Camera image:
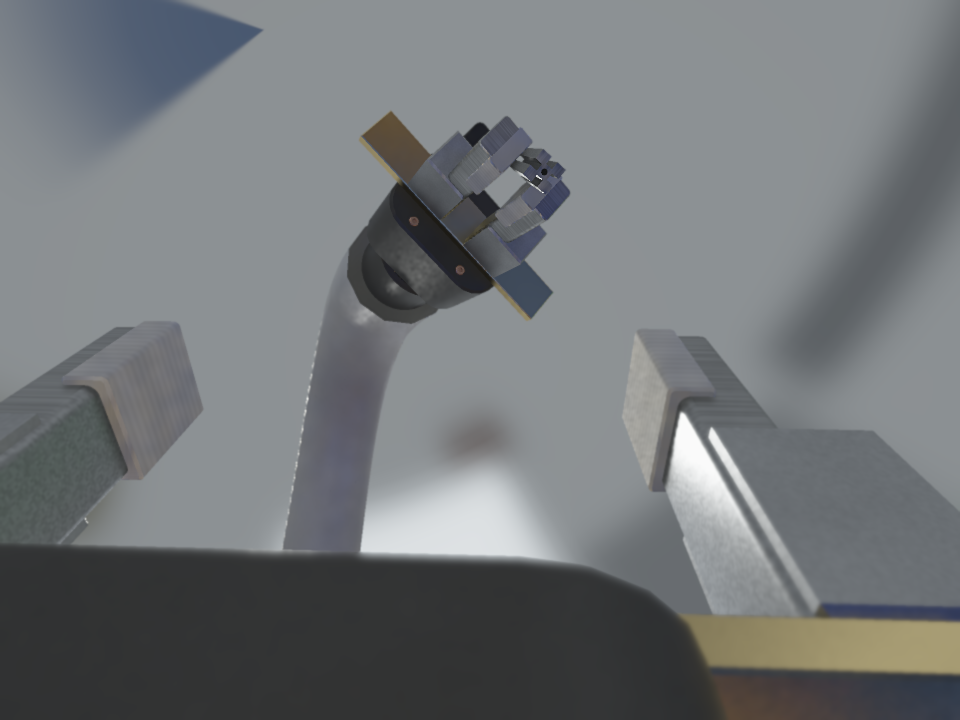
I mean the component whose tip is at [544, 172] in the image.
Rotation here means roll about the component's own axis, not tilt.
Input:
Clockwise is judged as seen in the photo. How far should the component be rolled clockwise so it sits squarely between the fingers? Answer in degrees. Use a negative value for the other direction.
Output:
7
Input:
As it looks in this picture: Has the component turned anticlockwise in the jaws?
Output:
Yes
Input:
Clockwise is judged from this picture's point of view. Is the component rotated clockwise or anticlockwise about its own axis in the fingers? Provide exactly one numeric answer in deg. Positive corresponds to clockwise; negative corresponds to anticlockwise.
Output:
-7
